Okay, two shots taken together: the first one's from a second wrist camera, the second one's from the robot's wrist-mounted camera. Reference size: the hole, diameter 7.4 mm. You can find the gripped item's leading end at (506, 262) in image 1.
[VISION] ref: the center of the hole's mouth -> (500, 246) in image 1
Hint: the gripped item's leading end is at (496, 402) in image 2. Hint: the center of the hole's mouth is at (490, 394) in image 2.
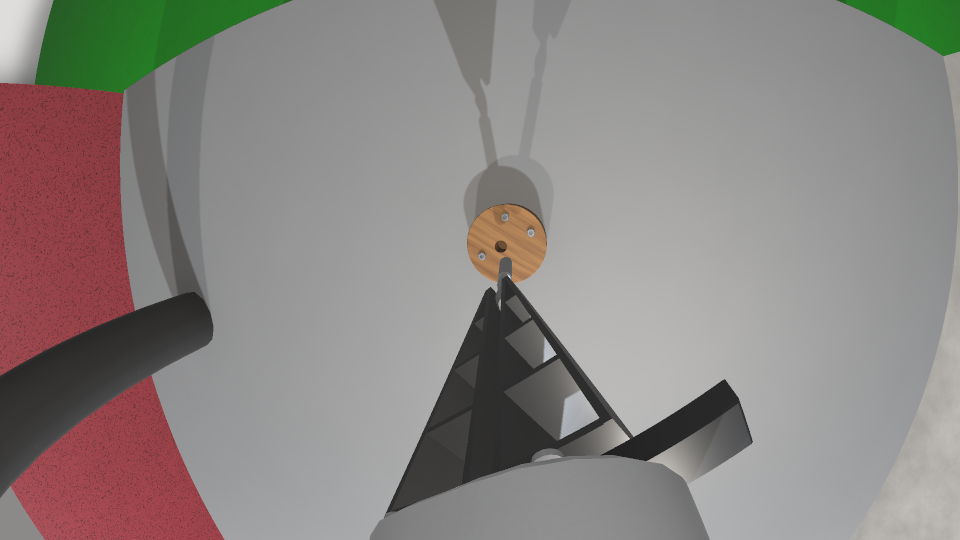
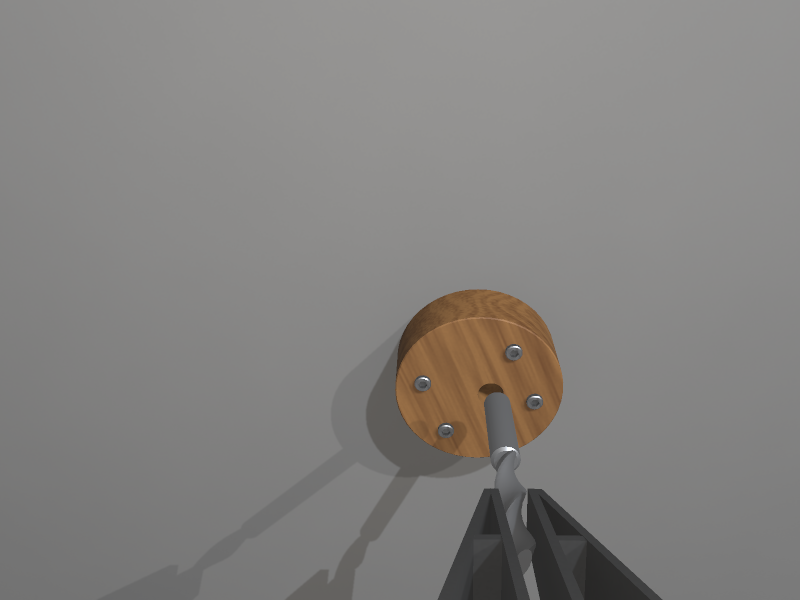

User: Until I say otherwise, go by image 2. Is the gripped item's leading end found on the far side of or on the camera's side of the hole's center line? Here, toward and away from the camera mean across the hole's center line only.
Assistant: camera's side
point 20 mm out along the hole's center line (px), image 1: (496, 251)
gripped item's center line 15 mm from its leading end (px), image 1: (505, 270)
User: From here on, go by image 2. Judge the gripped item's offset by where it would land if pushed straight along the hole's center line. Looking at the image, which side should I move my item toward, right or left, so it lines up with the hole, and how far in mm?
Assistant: Left, 1.4 mm
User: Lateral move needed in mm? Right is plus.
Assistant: -1.4 mm
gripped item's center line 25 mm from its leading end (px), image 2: (504, 452)
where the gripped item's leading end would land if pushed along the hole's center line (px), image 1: (508, 257)
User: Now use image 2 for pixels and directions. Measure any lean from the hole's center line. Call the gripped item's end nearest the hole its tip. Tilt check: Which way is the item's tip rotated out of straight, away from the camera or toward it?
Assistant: The tip is rotated 8° away from the camera.
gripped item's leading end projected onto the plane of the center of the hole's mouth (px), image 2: (492, 369)
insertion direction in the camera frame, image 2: [0.04, -0.45, 0.89]
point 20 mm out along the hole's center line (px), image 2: (496, 437)
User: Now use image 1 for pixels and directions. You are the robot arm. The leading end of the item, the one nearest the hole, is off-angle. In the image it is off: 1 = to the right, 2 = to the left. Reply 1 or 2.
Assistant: 2
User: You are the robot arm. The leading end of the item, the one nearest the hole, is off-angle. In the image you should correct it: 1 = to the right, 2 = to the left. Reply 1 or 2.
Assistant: 1
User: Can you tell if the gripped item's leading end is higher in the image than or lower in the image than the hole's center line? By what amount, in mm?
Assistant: 6.6 mm lower
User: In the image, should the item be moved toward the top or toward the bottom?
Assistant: Top
